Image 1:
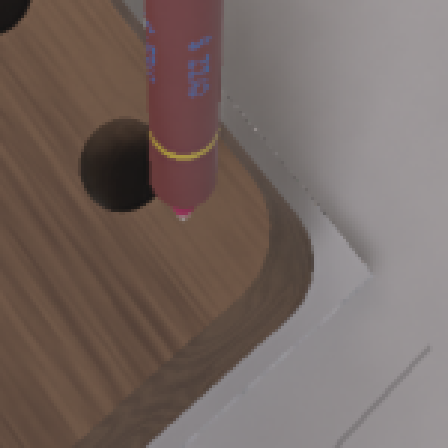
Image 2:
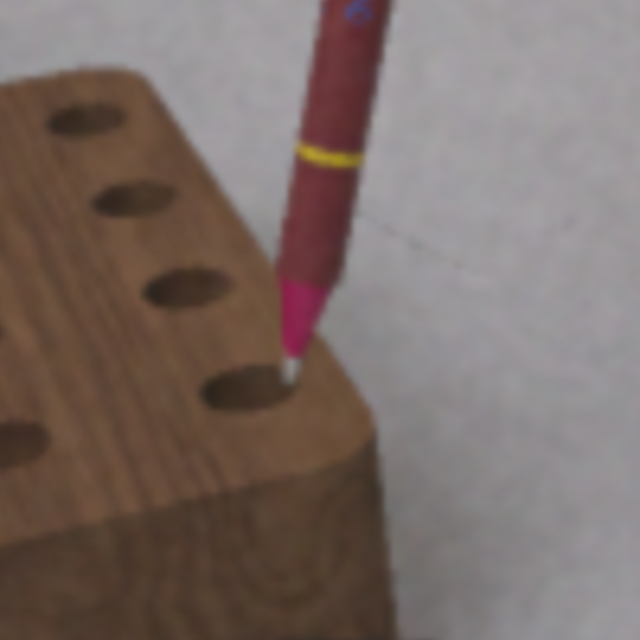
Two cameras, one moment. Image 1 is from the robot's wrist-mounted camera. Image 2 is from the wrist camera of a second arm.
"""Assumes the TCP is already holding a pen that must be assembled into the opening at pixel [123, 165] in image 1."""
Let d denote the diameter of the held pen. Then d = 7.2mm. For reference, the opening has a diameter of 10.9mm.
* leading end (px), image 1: (183, 217)
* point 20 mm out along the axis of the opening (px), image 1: (82, 139)
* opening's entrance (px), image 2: (249, 388)
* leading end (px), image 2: (289, 381)
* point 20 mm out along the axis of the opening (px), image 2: (227, 225)
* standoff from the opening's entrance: 5.6 mm
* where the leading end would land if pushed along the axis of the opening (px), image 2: (294, 426)
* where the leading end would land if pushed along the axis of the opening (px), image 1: (192, 223)
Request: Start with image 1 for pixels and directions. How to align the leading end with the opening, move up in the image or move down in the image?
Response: up
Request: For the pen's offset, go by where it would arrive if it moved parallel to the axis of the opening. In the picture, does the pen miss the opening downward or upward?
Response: It misses downward in the picture.
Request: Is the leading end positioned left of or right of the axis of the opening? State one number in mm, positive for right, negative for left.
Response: 8.3
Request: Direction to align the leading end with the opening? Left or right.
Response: left
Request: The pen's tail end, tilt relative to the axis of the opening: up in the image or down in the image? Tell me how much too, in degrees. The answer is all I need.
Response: up, 14°
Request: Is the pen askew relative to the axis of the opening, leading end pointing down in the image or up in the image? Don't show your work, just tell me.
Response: down
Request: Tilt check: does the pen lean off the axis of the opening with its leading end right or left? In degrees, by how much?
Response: left, 11°
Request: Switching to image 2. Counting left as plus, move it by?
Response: 4.4 mm
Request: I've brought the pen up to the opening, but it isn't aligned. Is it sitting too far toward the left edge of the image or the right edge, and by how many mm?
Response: The right edge, 4.4 mm
